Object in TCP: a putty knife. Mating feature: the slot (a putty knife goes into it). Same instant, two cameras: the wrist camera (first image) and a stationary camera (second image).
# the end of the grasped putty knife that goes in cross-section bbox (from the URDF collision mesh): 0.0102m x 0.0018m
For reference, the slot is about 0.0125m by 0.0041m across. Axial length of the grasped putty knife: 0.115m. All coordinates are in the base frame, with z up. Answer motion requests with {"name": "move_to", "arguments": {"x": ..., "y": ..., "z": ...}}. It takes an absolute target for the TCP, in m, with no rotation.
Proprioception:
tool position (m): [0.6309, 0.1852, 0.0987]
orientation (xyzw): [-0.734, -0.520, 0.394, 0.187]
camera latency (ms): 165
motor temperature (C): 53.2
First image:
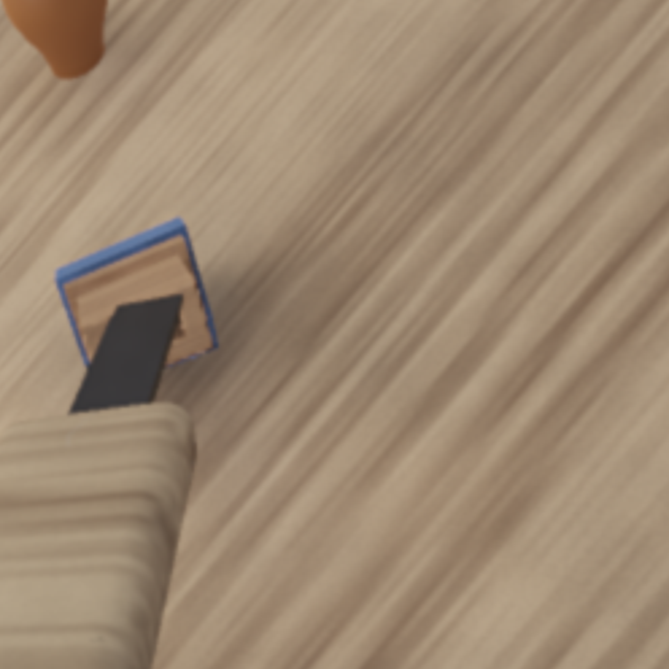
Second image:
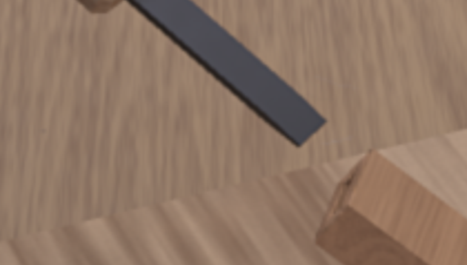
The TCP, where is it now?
[0.6309, 0.1852, 0.0987]

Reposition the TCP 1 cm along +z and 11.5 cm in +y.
{"name": "move_to", "arguments": {"x": 0.6309, "y": 0.3002, "z": 0.1087}}
